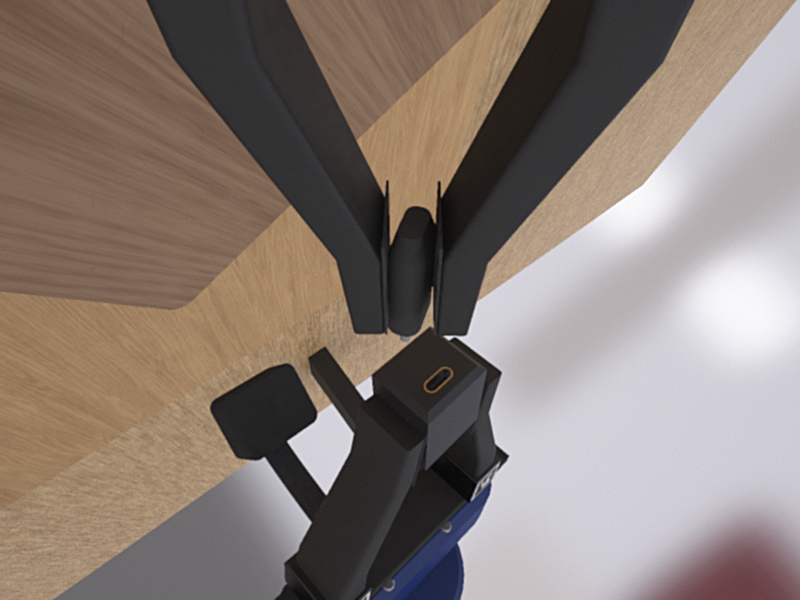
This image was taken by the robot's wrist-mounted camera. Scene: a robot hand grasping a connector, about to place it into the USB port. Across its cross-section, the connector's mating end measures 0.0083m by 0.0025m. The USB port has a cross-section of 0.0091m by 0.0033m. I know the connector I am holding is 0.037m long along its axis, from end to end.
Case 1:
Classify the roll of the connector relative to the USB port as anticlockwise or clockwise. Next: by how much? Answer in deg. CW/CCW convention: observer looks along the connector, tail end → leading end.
anticlockwise, 27°

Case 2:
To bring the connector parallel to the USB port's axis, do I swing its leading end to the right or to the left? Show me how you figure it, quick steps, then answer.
Leading end at (408, 329)
30 mm back along its center line: (412, 246)
If it were straight, that would be at (408, 244)
The difference has a component of 4.3 px to the right
At about 4.76 px/mm, that's 4.3 / 4.76 = 0.9 mm
Its tail end leans asin(0.9 / 30) = 2° that way, so its leading end points to the left
Answer: right

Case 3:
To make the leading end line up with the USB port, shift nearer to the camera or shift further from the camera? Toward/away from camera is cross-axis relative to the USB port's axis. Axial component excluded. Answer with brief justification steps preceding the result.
Leading end at (408, 329), USB port at (438, 379)
Gap along the axis ≈ 21.0 mm
Pushed straight in, it lands at (408, 374)
Its miss has a component of 4.0 px further from the camera
Scale that way ≈ 3.07 px/mm
Offset = 4.0 / 3.07 = 1.3 mm
Answer: nearer

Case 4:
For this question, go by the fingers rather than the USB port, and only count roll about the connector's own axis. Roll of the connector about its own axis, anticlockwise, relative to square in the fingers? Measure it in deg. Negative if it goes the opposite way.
-17

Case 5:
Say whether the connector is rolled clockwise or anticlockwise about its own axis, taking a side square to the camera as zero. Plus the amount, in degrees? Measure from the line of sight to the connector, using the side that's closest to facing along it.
clockwise, 15°

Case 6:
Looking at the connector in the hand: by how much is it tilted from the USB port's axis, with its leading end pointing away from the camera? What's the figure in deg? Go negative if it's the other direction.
+1

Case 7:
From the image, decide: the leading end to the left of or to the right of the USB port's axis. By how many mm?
left, 8.5 mm

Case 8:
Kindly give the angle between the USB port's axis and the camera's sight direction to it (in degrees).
32°

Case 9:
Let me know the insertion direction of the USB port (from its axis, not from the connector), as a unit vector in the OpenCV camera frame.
[0.01, 0.65, 0.76]

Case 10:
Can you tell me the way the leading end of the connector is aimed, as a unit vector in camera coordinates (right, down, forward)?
[-0.02, 0.62, 0.78]
